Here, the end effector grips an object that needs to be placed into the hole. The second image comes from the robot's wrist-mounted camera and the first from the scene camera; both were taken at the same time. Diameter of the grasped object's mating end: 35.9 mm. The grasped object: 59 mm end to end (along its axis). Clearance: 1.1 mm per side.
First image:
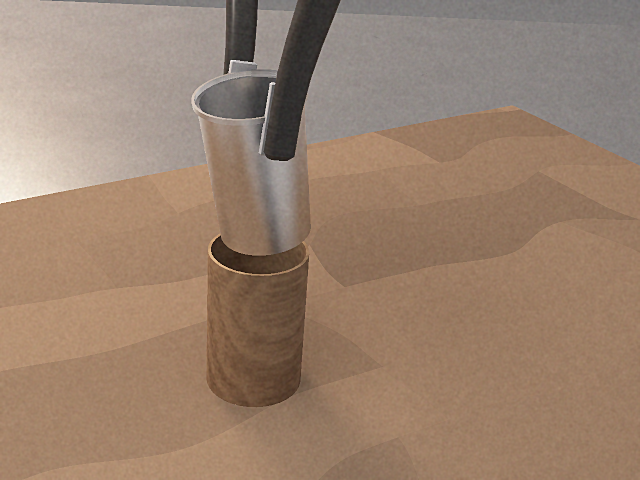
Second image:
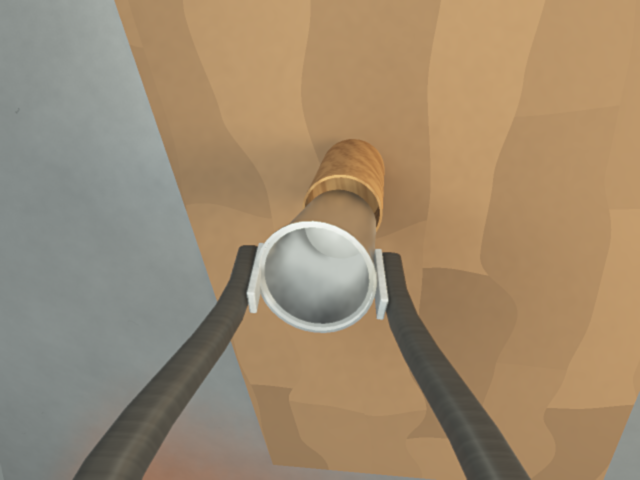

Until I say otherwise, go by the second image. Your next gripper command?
Tilt the object's tail end 4° right and 9° farther from the camera, pivoting on its leading end. Move the object 2.6 mm closer to the camera. Then guide it straight in.
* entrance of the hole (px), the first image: [258, 249]
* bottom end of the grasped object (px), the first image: [265, 229]
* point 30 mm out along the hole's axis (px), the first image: [261, 181]
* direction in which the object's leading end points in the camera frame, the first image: [0.07, 0.83, 0.56]
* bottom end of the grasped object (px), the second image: [339, 225]
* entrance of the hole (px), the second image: [341, 213]
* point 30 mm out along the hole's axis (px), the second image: [333, 243]
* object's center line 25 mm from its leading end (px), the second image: [330, 244]
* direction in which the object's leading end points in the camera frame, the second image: [0.19, -0.35, 0.92]
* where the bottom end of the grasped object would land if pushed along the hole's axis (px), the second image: [341, 217]
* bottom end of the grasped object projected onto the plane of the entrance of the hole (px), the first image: [264, 248]
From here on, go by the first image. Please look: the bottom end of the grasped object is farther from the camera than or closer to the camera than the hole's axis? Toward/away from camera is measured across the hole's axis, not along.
farther
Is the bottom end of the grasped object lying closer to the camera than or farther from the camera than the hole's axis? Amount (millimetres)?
0.8 mm farther
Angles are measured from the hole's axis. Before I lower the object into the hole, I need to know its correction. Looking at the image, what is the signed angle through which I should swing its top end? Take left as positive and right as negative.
-8°
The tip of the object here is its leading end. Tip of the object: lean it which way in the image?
Left
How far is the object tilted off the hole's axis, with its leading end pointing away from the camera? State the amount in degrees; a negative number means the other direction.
5
